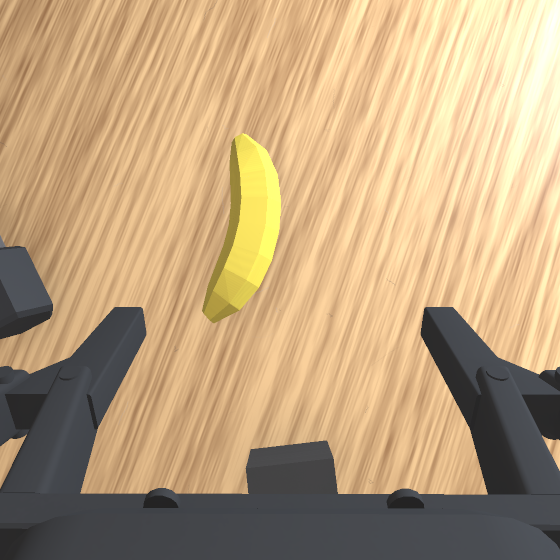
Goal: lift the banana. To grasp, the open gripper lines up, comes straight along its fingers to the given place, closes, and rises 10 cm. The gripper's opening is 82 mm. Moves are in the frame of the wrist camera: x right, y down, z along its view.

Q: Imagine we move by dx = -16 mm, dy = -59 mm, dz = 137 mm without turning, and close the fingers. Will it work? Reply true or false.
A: false

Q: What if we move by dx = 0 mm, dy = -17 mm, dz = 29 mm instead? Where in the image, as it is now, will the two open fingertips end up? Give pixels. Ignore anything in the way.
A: (169, 266) and (396, 266)

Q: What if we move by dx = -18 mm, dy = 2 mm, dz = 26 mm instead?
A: (117, 320) and (349, 320)

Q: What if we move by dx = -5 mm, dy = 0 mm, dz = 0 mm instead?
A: (129, 321) and (406, 321)
